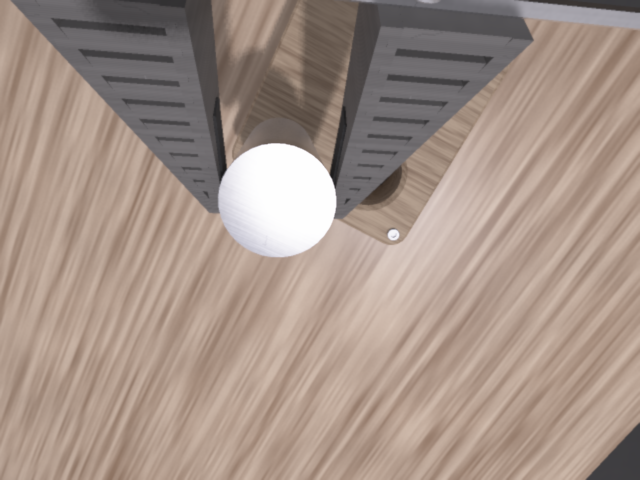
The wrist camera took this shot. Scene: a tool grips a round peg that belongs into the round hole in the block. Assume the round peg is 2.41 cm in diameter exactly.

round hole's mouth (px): [368, 173]
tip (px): [279, 152]
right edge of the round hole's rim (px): [402, 173]
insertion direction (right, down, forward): [0.05, -0.29, 0.95]
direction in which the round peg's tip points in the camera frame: [-0.08, -0.35, 0.93]
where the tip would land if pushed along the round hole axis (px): [283, 150]

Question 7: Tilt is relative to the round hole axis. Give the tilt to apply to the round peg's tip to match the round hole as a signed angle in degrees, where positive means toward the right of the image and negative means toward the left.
+8°

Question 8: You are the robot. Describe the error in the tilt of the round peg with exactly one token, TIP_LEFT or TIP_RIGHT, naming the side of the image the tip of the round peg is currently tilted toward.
TIP_LEFT

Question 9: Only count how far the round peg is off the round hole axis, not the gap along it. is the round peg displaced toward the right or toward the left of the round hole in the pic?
toward the left

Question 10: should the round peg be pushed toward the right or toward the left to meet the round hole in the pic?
toward the right

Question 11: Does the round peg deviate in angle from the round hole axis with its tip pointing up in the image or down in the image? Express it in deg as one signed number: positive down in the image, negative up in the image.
-3

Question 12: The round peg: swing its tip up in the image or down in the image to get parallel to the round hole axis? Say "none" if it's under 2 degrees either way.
down

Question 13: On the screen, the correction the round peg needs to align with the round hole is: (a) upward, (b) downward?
(b) downward
